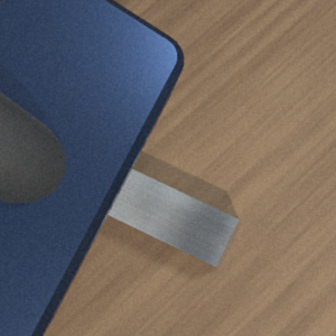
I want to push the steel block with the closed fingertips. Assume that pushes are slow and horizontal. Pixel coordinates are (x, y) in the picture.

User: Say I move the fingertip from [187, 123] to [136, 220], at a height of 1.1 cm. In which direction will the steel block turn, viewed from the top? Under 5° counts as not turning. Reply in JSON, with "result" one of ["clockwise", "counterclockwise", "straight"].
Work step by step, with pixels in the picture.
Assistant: In the picture, it goes mostly down.
The center of mass is at [174, 218].
The push's line passes left of the center of mass.
Pushing down, left of the center of mass, turns it counterclockwise.
Answer: {"result": "counterclockwise"}
